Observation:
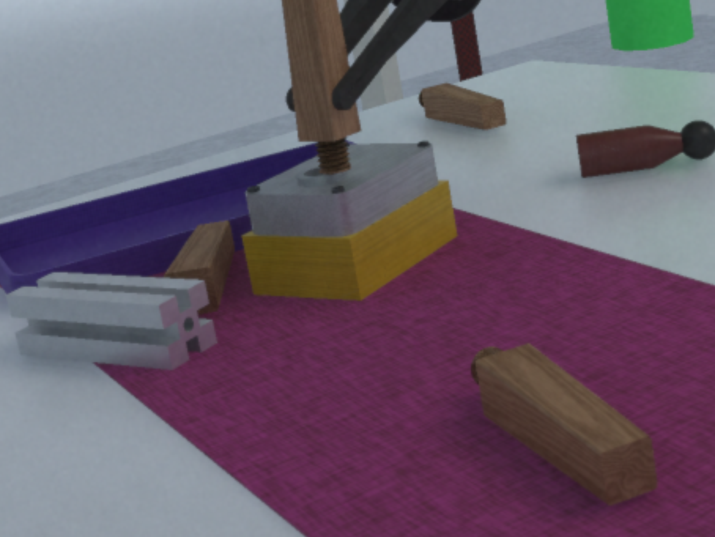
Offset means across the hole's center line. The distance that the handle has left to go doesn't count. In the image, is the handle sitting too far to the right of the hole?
Yes

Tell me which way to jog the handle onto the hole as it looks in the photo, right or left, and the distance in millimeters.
Left, 7 millimeters
